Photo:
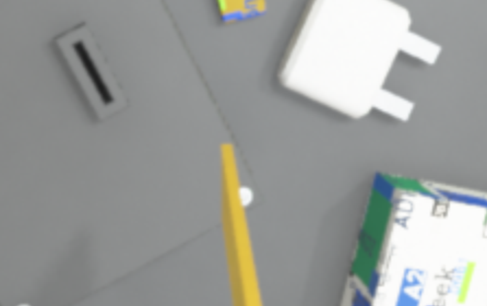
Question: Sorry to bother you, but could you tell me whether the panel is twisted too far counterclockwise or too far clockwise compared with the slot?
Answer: Clockwise
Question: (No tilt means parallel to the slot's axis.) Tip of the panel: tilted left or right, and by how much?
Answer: Right by 7°
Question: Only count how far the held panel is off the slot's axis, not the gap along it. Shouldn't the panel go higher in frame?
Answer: Yes
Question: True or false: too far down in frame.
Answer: True
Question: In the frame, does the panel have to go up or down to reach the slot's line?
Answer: It has to go up in the frame.
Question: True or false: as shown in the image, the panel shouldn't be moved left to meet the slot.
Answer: False
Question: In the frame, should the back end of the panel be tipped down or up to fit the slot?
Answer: up
